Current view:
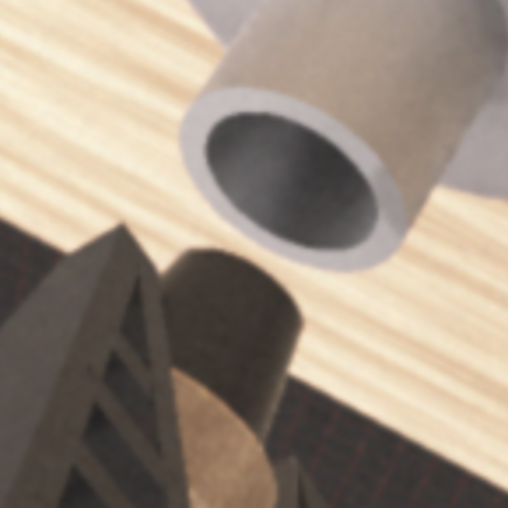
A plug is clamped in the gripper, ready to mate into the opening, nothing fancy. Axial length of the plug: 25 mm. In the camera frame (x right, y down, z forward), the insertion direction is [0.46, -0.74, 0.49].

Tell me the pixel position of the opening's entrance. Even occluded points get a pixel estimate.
[290, 183]
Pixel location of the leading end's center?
[238, 297]
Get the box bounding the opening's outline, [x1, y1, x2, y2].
[205, 111, 377, 250]
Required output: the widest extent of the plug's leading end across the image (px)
147 px
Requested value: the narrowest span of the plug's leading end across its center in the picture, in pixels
74 px
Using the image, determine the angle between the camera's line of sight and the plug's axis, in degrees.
60°
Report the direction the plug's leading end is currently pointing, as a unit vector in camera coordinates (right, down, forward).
[0.47, -0.75, 0.46]
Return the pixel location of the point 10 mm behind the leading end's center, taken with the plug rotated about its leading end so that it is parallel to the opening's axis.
[187, 378]
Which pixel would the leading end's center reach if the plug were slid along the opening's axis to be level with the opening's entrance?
[314, 176]
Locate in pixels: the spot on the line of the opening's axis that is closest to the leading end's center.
[214, 302]
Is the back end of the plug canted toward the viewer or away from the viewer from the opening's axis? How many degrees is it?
away, 2°
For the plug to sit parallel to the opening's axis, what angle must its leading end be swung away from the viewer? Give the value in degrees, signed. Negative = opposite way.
2
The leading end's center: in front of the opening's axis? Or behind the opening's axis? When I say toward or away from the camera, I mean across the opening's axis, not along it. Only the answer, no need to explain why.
in front
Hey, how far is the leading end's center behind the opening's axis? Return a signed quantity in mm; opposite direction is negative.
-3
